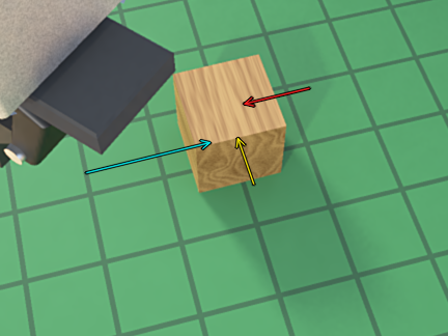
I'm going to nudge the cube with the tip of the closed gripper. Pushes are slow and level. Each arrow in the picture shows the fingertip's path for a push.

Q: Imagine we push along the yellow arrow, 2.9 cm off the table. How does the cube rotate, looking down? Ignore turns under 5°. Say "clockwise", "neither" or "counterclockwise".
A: neither

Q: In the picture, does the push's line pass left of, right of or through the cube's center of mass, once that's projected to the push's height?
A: Through it

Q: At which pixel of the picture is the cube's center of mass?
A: [228, 124]

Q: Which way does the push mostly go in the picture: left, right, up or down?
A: up

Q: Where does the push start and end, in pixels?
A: From [253, 184] to [237, 138]
